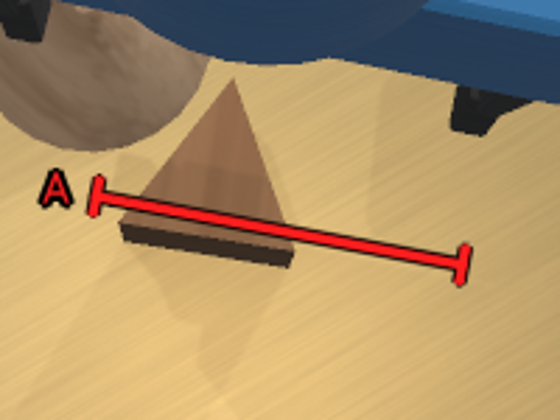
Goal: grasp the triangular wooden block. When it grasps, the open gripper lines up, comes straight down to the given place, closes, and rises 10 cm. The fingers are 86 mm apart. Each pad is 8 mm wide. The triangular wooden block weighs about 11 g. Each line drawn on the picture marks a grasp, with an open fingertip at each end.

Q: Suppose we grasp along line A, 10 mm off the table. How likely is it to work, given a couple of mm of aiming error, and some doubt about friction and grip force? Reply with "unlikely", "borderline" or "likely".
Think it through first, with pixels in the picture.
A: Open fingertips: [96, 196] and [462, 264]
Way in: clear.
The fingers overlap it by 15 mm from their tips.
Width at the pads: 35 mm
Once gripped, the pads press on it about 5° from head-on.
Weight: about 11 g
Center of mass: [215, 194], 5 mm horizontally from the middle of where it's gripped
The pads can hold that.
Answer: likely
